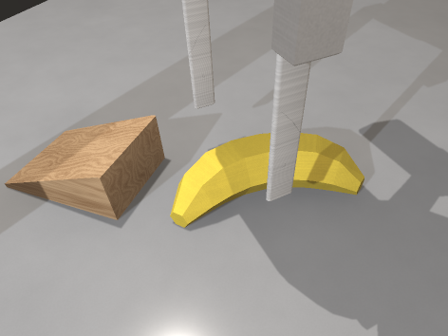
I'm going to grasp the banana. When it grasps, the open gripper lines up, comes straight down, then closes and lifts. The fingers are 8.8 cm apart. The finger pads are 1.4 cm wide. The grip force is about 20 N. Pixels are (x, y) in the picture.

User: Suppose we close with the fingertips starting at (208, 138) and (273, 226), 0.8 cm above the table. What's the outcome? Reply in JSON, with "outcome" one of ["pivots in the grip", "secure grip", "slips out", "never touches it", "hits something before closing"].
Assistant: {"outcome": "secure grip"}
